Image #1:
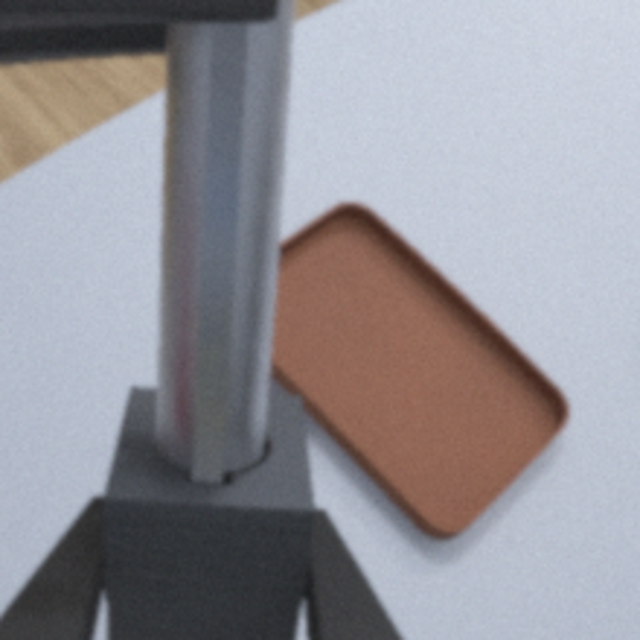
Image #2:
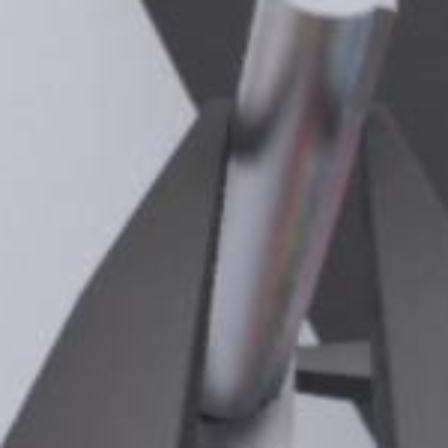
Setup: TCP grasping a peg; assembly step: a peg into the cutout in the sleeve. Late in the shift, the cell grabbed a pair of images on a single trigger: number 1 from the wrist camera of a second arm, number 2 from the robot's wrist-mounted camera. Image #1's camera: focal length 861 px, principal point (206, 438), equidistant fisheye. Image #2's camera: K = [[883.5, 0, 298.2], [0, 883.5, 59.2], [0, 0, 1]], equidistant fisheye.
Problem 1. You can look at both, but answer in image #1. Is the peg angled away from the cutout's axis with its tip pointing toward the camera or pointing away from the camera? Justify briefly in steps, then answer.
If it were straight, the peg would be seen about 60° from end-on
It's seen about 62° from end-on
Its back end leans 62 - 60 = 2° away from the camera, so its tip points toward the camera
=> Toward
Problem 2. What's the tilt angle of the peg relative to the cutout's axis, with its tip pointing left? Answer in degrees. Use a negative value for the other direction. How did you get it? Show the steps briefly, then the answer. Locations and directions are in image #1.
Tip at (209, 448)
50 mm back along its center line: (224, 151)
If it were straight, that would be at (226, 153)
The difference has a component of 1.6 px left
At about 6.75 px/mm, that's 1.6 / 6.75 = 0.2 mm
Its back end leans asin(0.2 / 50) = 0° that way
=> 0
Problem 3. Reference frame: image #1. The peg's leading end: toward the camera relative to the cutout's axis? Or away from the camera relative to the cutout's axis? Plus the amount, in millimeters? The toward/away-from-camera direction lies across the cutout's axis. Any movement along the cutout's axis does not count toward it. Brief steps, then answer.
Image #1: tip at (209, 448), cutout at (212, 441)
Image #2: tip at (224, 387), cutout at (208, 384)
Let g be the gap along the axis, d the offset away from image #1's camera, and s the offset to the right in image #1
s ≈ -0.5 mm
In image #1 it looks -1.2 mm out along the axis: 0.87 g + 0.5 d = -1.2
In image #2 it looks 3.5 mm across the axis (right is positive): -0.99 d - 0.14 s = 3.5
Solving: g = 0.6 mm, d = -3.5 mm
=> Toward, 3.5 mm
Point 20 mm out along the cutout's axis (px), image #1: (219, 335)
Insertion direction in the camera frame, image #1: [-0.05, 0.87, 0.50]
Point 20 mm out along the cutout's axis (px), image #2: (225, 326)
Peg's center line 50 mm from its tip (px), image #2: (263, 223)
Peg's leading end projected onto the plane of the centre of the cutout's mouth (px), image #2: (223, 388)
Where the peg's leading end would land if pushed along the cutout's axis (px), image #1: (209, 451)
